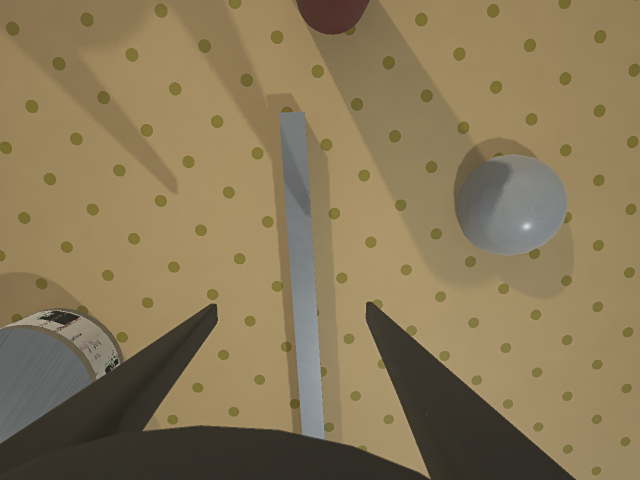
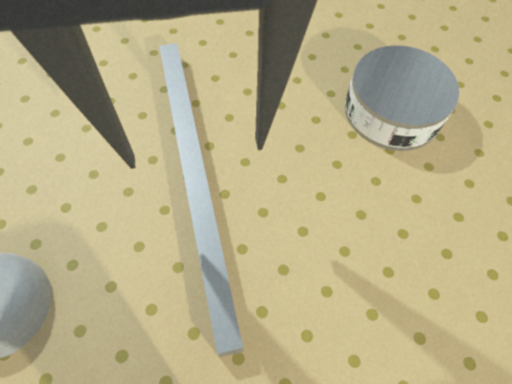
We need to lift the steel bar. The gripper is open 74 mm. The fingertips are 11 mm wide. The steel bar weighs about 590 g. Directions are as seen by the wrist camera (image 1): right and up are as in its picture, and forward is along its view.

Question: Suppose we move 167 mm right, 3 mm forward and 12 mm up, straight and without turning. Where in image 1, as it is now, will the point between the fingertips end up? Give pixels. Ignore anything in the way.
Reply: (621, 286)

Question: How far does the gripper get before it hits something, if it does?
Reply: All the way
